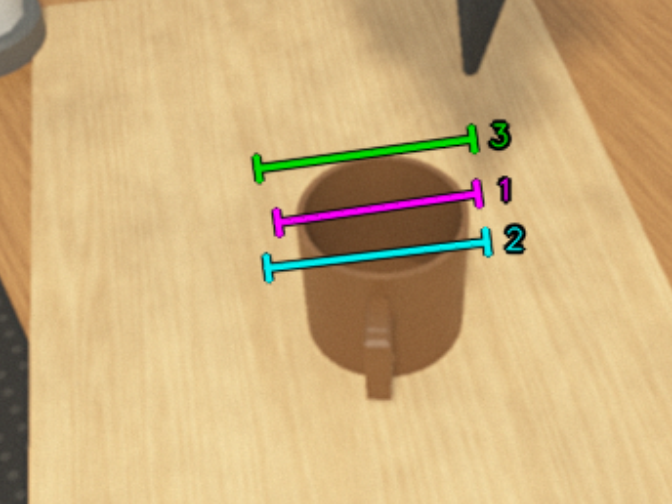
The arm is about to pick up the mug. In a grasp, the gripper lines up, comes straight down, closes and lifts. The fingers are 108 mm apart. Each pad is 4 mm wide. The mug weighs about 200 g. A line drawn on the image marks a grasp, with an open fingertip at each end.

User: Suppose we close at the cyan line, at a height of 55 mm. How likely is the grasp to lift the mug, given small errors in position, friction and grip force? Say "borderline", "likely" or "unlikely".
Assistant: likely
